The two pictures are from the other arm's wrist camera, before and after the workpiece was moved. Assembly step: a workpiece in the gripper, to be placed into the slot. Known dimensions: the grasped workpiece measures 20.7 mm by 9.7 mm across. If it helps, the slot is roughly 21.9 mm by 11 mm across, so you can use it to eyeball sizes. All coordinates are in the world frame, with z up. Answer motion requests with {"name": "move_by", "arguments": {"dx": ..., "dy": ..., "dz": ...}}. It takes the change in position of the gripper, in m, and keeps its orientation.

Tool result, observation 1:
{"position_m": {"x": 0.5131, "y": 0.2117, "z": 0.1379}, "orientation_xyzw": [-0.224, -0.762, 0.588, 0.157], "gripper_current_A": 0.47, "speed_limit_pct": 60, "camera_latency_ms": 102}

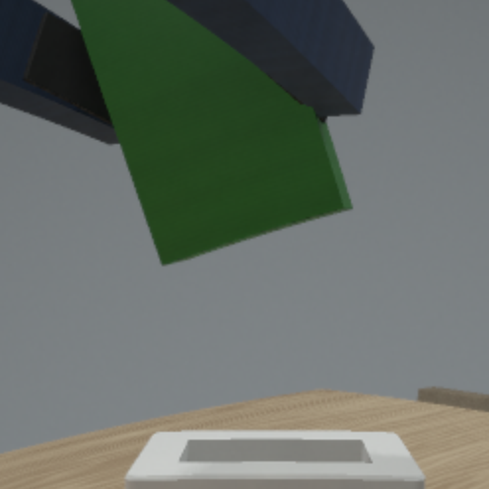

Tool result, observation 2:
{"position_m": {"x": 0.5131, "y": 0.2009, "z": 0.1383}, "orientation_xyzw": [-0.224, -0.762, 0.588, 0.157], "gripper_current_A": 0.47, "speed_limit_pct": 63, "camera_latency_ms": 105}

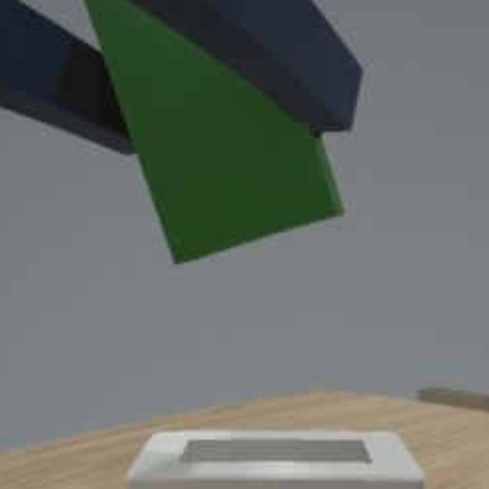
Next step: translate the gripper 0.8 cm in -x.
{"name": "move_by", "arguments": {"dx": -0.0080, "dy": 0.0000, "dz": 0.0000}}

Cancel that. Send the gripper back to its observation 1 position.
{"name": "move_by", "arguments": {"dx": 0.0000, "dy": 0.0108, "dz": -0.0004}}
